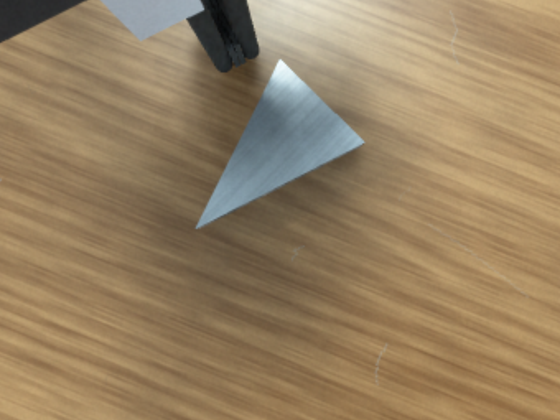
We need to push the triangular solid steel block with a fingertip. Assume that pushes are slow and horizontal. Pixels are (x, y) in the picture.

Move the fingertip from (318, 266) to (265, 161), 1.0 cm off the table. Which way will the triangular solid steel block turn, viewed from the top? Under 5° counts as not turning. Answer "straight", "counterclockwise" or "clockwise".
clockwise
